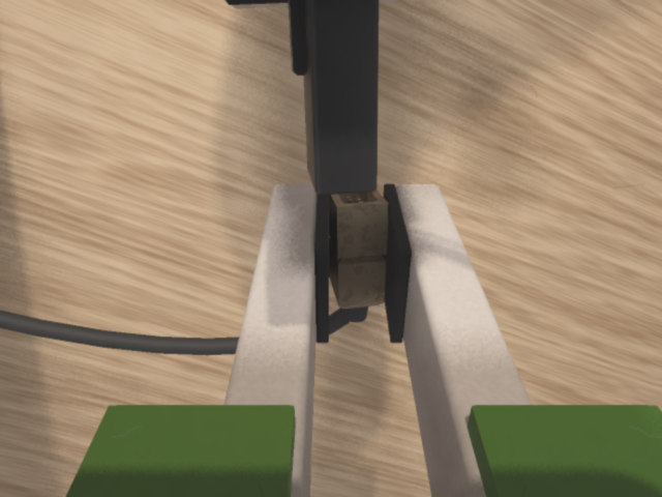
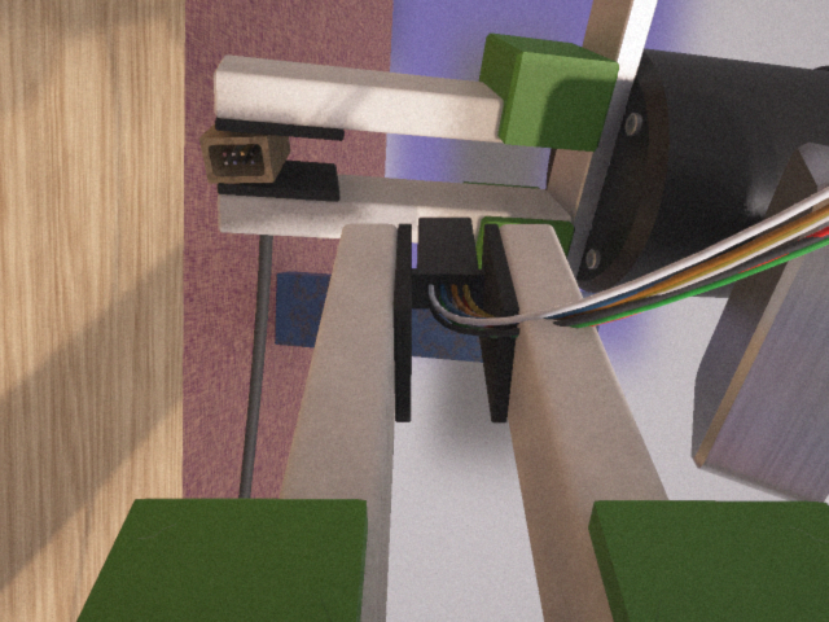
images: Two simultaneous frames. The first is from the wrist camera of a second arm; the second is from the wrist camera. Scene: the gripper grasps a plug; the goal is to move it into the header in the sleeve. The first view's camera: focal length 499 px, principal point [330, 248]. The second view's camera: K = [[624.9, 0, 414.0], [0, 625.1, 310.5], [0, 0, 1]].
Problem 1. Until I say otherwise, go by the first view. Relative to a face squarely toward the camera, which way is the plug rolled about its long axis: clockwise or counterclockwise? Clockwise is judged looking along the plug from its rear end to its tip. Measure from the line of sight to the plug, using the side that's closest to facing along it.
Counterclockwise
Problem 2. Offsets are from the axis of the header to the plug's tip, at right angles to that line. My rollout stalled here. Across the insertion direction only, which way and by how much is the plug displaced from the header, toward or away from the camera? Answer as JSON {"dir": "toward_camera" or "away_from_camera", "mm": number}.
{"dir": "toward_camera", "mm": 46.7}
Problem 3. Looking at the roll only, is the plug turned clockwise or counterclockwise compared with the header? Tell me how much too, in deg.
1° clockwise
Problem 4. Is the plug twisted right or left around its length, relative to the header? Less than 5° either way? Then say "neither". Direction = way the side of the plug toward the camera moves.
neither
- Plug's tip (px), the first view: [339, 180]
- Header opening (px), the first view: [355, 194]
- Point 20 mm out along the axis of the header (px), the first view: [355, 95]
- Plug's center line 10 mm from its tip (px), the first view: [337, 88]
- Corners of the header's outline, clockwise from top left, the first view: [334, 187], [366, 185], [378, 201], [343, 203]
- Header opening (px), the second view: [237, 160]
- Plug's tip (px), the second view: [444, 230]
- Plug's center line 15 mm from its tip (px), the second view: [446, 264]
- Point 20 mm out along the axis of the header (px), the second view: [211, 193]
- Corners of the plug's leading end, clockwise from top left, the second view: [418, 216], [471, 216], [470, 245], [418, 244]
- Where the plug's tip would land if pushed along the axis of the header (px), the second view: [442, 202]
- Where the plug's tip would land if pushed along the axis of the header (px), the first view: [341, 304]
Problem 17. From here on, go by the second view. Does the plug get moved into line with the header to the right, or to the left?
left
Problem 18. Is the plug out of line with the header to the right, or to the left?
right
